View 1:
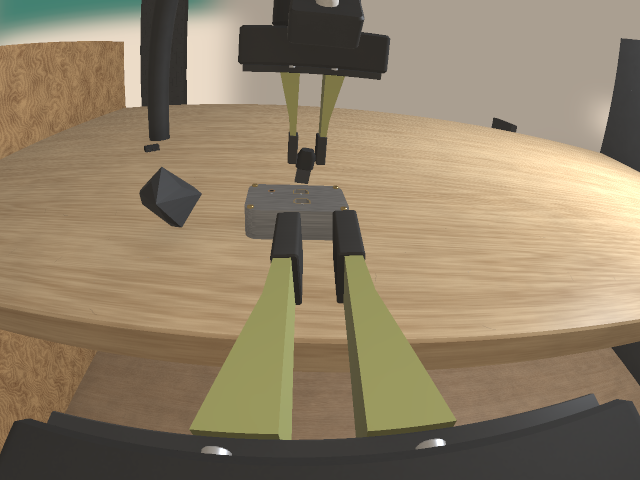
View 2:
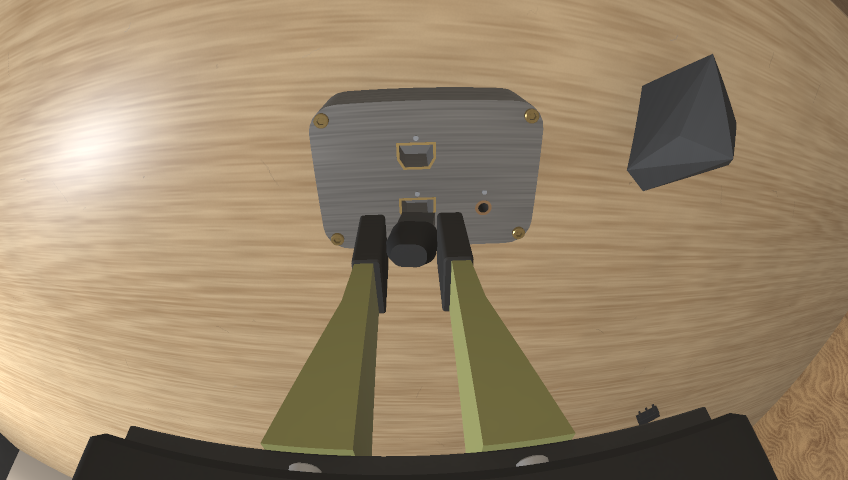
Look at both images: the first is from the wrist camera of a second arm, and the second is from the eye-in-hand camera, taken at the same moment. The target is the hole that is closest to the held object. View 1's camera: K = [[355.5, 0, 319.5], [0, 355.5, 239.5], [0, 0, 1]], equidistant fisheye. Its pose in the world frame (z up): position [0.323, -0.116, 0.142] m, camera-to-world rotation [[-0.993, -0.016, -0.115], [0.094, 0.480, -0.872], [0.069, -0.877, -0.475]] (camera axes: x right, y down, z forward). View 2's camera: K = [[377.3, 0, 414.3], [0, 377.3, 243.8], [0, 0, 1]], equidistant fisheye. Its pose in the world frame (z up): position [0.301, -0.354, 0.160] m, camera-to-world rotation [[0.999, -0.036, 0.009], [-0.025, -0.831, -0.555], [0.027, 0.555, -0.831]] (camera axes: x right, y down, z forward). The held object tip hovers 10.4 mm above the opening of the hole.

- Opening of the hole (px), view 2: (417, 209)

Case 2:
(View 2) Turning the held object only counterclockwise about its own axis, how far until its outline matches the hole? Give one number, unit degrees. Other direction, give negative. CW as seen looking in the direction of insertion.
0

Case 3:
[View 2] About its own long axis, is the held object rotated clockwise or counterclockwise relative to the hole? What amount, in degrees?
0°
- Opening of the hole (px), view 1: (300, 191)
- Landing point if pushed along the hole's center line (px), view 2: (417, 209)

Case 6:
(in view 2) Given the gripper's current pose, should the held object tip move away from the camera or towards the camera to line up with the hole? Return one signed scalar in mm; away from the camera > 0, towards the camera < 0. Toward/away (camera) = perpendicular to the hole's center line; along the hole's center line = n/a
0.0

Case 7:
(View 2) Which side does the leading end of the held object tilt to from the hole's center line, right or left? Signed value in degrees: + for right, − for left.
6

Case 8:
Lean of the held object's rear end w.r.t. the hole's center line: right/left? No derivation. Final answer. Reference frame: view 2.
Left
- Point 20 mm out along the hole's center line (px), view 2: (419, 235)
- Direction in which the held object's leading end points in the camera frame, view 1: [-0.21, 0.74, 0.63]
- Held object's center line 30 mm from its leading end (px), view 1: (307, 152)
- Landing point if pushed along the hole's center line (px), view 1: (300, 191)
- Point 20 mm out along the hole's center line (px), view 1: (301, 171)
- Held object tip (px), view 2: (418, 222)
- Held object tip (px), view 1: (301, 181)
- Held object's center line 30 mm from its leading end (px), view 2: (409, 252)

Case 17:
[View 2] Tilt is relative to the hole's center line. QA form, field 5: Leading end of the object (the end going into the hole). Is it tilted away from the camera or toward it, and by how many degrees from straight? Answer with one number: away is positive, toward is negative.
13°
